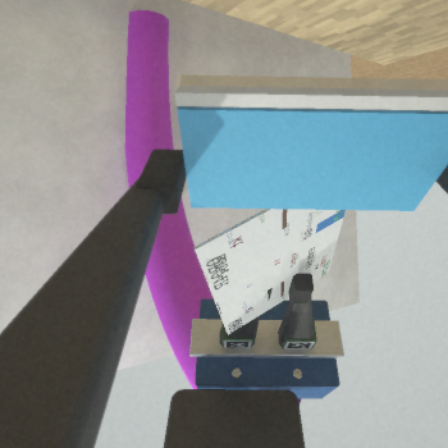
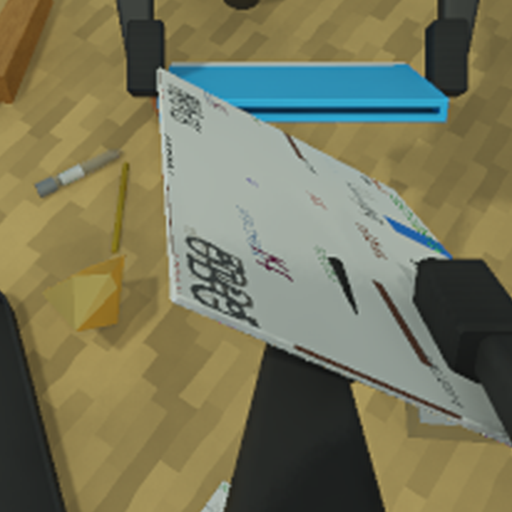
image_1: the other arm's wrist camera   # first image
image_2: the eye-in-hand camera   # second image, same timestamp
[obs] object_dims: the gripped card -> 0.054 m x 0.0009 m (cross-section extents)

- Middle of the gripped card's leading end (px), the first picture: [281, 201]
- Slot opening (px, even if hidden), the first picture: [301, 202]
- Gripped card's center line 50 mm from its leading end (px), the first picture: [280, 271]
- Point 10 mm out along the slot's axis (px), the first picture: [296, 221]
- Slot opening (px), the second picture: [302, 111]
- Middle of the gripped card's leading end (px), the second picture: [281, 133]
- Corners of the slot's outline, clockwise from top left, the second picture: [170, 107], [436, 107], [435, 115], [170, 115]
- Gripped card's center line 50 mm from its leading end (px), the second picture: [344, 241]
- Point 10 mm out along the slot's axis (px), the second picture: [307, 125]
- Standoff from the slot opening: 4.8 mm
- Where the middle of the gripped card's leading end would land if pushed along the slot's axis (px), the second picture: [279, 126]
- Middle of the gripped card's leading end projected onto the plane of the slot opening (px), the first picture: [283, 191]

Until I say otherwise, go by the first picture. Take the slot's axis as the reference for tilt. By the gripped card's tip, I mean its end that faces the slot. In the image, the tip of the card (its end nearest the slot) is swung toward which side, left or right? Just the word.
left

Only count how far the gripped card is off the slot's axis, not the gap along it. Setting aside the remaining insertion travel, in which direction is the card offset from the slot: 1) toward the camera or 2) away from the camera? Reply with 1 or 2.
2

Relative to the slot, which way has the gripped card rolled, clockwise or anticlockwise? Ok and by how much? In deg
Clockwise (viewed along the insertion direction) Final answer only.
Clockwise, 29°

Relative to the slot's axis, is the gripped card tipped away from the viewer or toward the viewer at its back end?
Away

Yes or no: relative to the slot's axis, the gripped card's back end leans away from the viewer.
Yes

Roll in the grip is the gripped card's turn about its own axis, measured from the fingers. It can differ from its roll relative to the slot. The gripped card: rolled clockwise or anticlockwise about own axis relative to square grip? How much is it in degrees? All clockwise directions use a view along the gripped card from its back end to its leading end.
Clockwise, 29°

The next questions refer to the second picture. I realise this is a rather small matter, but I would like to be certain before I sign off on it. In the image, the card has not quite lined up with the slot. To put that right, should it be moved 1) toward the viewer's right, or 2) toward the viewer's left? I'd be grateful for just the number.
1

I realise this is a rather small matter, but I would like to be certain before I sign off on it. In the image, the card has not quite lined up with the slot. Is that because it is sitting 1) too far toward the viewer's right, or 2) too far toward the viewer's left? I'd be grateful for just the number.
2
